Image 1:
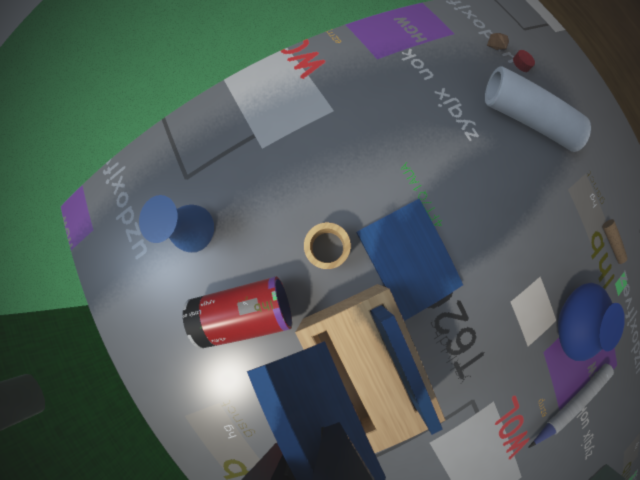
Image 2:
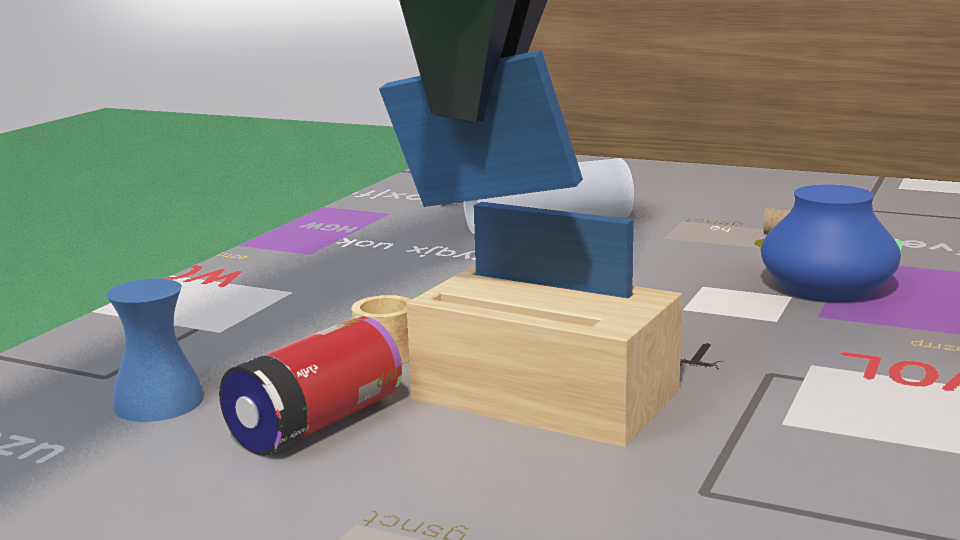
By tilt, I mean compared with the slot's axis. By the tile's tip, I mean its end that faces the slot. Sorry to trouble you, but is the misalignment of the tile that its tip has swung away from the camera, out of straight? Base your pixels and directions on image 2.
Yes
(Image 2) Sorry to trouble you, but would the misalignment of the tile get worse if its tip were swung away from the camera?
Yes
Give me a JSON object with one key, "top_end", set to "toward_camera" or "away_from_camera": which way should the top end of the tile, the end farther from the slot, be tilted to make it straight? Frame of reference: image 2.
{"top_end": "away_from_camera"}
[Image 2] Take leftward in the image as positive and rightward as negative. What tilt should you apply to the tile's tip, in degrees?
17°
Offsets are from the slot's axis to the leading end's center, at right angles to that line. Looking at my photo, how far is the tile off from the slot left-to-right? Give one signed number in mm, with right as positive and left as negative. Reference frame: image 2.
-3.6 mm
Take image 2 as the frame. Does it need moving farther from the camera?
No.
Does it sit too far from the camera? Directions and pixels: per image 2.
Yes.
